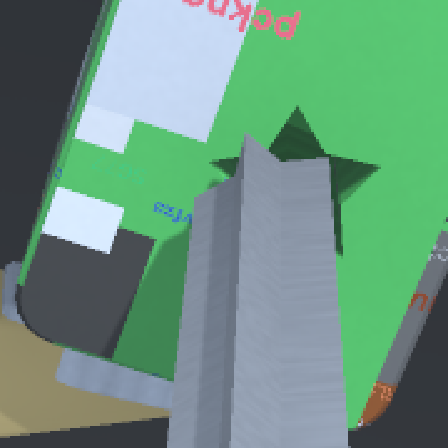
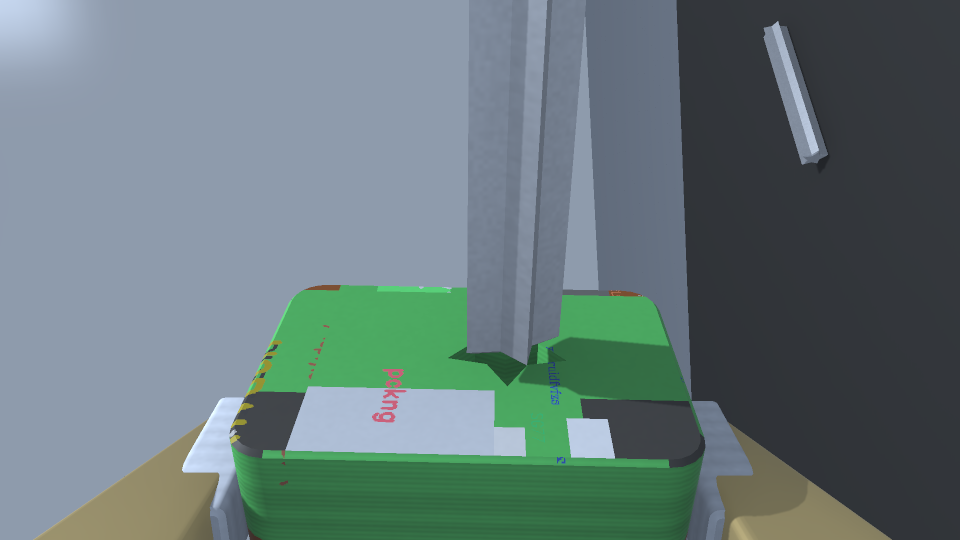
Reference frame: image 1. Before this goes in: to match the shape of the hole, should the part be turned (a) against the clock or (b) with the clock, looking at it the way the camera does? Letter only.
b

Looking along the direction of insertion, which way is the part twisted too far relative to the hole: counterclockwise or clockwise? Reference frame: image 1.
counterclockwise

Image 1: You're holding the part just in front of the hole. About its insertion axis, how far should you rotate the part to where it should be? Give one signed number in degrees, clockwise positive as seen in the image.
+19°

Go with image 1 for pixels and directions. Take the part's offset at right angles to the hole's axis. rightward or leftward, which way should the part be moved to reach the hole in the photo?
rightward

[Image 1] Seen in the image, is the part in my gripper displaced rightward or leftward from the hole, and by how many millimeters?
Leftward, 2 mm

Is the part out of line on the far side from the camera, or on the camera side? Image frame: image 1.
On the camera side, 1 mm.
